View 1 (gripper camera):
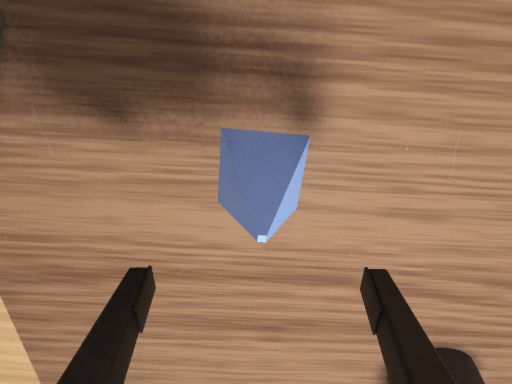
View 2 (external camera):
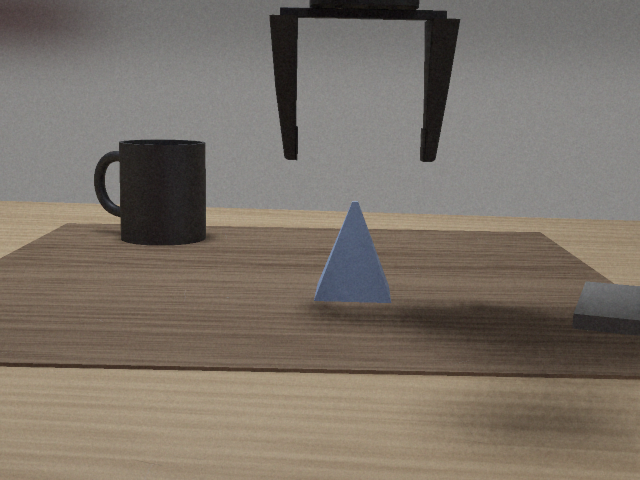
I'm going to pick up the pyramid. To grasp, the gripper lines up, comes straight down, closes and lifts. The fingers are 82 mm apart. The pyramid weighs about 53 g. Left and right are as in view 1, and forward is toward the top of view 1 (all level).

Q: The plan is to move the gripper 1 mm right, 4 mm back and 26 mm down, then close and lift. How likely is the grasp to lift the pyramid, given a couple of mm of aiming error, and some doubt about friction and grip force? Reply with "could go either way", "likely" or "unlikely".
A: unlikely

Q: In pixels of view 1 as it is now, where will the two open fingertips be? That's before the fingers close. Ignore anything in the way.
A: [171, 241] and [351, 242]

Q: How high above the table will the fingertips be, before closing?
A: 65 mm

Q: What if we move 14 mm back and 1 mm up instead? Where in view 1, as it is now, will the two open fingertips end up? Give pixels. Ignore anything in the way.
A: [158, 302] and [356, 304]

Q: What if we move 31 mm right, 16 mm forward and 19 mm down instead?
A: [233, 216] and [432, 217]

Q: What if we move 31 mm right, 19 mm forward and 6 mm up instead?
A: [229, 252] and [462, 253]

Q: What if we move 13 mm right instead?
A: [185, 276] and [394, 278]

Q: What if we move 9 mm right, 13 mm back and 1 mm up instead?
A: [179, 301] and [379, 302]

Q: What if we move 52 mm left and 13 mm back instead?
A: [33, 297] and [231, 299]

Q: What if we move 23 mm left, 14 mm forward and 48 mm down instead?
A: [126, 180] and [296, 181]

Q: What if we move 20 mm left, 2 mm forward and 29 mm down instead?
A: [125, 226] and [304, 227]
